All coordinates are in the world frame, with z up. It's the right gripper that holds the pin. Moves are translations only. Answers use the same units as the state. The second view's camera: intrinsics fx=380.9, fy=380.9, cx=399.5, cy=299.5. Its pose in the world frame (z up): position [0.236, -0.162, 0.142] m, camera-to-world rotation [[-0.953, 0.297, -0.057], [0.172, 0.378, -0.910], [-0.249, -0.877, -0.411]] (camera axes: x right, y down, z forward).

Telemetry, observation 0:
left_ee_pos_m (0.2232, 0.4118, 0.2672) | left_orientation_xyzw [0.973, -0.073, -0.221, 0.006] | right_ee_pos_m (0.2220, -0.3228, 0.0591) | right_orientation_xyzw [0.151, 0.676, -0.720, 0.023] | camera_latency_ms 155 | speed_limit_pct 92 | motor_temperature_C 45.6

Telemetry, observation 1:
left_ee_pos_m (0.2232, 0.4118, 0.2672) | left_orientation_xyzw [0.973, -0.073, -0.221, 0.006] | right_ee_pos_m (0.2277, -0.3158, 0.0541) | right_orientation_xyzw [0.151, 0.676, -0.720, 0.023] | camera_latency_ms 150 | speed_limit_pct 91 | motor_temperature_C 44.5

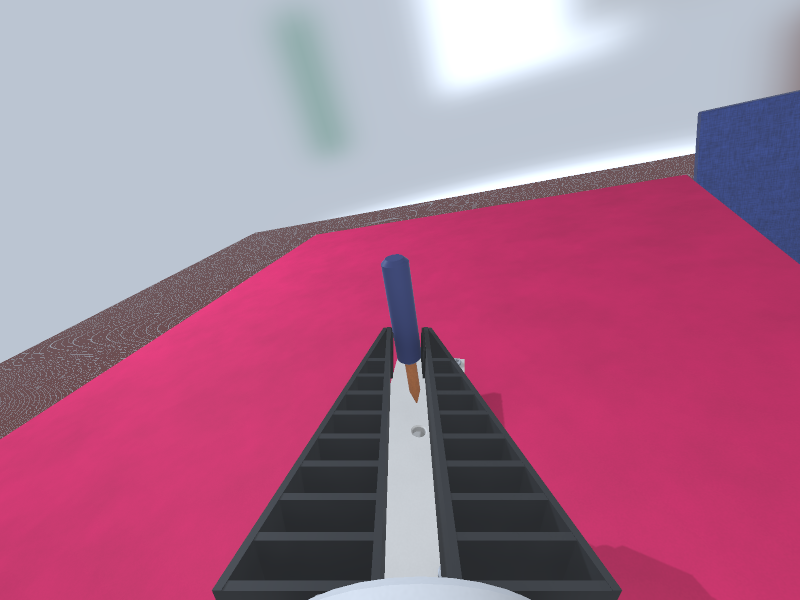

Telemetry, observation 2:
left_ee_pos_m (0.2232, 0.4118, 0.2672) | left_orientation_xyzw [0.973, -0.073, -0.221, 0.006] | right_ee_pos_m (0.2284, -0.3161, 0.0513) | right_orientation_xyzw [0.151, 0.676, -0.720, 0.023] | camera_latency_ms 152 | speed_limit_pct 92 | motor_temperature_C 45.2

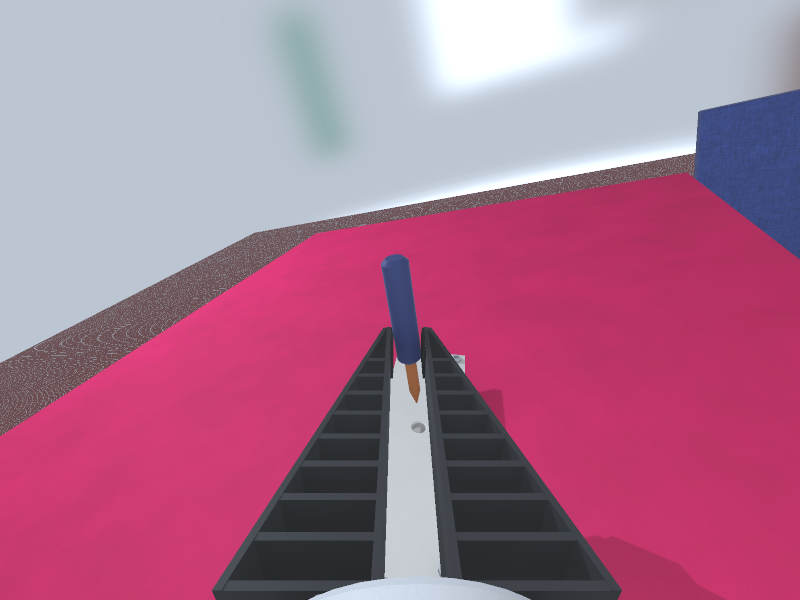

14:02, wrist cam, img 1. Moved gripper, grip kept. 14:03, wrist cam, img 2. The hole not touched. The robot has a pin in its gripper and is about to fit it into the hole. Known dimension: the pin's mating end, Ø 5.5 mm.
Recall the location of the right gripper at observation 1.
(0.2277, -0.3158, 0.0541)
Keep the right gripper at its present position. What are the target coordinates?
(0.2284, -0.3161, 0.0513)
